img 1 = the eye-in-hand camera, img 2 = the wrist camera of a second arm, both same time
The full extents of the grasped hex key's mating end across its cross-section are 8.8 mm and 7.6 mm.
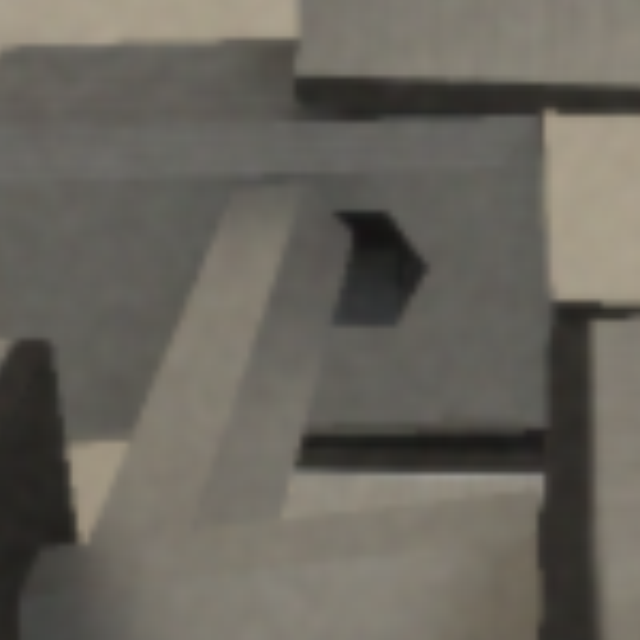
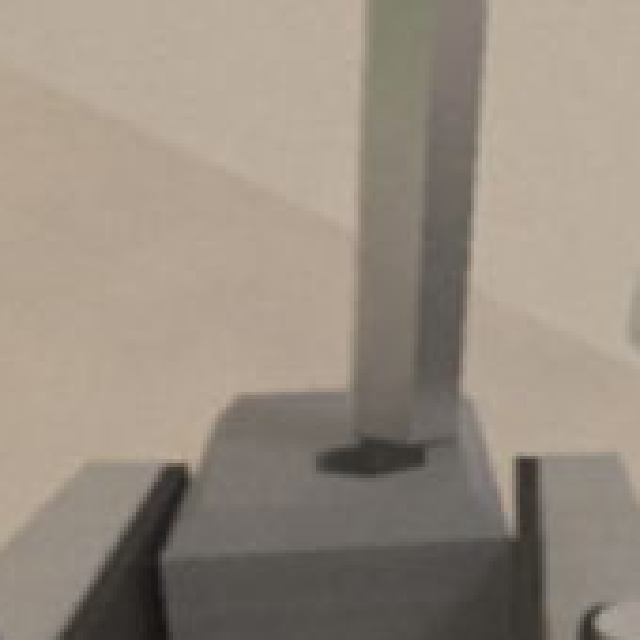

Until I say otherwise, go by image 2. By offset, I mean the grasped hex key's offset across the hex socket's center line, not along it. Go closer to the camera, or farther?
Closer.
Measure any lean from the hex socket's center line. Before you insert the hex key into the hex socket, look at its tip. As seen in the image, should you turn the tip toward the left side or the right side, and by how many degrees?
The right side, 7 degrees
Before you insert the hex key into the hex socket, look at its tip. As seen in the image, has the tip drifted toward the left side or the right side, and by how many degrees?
The left side, 7 degrees
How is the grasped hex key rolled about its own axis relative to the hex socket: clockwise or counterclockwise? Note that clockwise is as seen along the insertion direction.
Counterclockwise
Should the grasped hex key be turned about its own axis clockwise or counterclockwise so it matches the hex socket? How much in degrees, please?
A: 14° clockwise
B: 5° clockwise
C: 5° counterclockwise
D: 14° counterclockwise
B
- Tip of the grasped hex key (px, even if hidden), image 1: (283, 242)
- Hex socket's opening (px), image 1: (354, 270)
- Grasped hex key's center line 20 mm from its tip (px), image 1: (239, 373)
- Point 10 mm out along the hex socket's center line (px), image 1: (340, 350)
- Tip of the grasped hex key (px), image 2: (401, 434)
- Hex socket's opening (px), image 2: (370, 459)
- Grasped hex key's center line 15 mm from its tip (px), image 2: (413, 226)
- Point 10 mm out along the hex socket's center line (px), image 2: (360, 318)
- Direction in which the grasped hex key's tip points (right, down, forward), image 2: [-0.09, 0.94, 0.34]
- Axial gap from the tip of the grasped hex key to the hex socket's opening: 0.5 mm
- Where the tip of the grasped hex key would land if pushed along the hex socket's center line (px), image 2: (402, 441)
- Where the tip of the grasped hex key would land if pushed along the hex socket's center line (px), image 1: (284, 238)
